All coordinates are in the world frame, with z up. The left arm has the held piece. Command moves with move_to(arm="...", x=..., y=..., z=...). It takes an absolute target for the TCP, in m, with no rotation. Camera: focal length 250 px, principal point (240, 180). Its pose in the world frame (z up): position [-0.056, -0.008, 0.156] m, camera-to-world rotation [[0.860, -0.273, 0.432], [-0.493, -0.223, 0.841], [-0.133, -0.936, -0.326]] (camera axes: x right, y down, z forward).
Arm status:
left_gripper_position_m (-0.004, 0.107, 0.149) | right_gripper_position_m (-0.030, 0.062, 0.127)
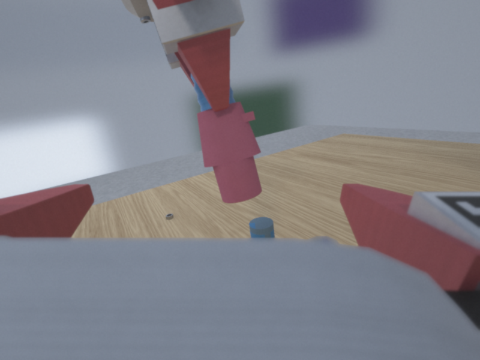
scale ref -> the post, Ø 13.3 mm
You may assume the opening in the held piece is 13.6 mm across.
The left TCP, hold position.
move_to(arm="left", x=-0.004, y=0.107, z=0.149)
